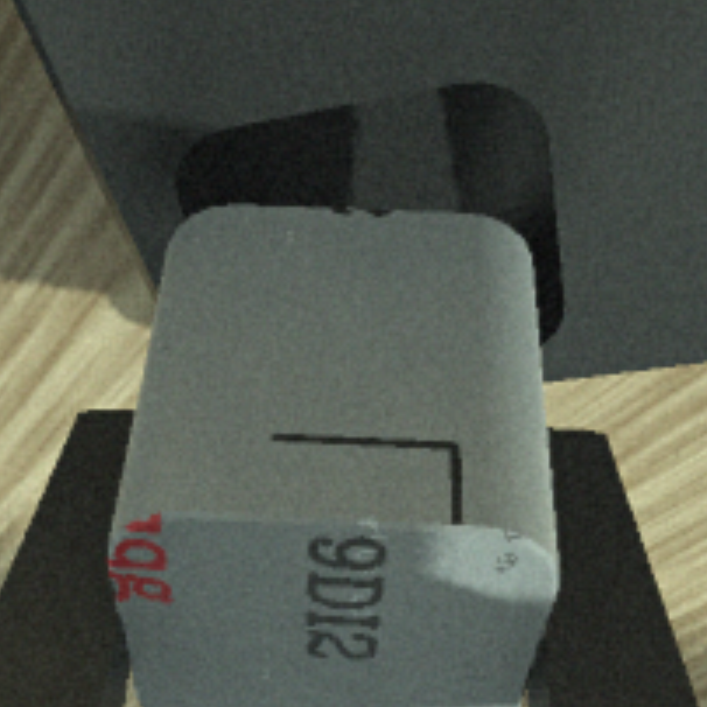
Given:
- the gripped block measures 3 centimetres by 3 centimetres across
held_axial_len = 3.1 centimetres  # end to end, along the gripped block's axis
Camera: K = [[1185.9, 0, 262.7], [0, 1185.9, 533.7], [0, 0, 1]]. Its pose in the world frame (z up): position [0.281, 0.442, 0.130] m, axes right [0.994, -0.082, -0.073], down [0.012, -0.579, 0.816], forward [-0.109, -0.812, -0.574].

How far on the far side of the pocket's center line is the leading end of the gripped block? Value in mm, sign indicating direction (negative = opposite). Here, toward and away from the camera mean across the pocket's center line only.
5
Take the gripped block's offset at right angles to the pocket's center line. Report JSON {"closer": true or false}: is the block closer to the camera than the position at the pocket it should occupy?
{"closer": false}
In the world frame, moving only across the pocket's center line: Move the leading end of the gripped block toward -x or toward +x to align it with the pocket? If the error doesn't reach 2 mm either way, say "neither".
+x
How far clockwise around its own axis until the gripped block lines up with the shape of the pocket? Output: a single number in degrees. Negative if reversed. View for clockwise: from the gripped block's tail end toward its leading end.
-14.4
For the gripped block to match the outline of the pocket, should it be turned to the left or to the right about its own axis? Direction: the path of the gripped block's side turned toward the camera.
left
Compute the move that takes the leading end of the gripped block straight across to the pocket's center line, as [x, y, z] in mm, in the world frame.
[2.9, 5.2, 0.0]
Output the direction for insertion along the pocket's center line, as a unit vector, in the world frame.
[0.00, 0.00, -1.00]
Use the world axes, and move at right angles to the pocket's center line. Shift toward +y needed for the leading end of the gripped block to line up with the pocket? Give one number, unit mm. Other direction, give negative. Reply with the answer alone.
5
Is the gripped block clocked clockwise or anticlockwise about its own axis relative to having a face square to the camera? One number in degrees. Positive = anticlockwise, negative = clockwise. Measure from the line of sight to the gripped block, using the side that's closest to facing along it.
0.3
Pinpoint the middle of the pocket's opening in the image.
(377, 255)
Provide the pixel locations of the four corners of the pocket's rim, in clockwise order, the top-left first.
(153, 142), (541, 66), (569, 352), (256, 394)
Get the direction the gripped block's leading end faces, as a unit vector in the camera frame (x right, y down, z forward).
[0.08, -0.79, 0.60]
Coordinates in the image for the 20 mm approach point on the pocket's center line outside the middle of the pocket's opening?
(372, 430)
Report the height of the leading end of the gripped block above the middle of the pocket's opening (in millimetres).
6 mm
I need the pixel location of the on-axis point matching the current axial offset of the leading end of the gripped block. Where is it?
(376, 303)
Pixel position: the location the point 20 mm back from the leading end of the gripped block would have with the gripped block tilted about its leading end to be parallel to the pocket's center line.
(335, 530)
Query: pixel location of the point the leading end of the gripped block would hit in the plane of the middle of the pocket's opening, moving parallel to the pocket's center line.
(346, 299)
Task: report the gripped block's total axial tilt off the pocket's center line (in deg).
2.2°
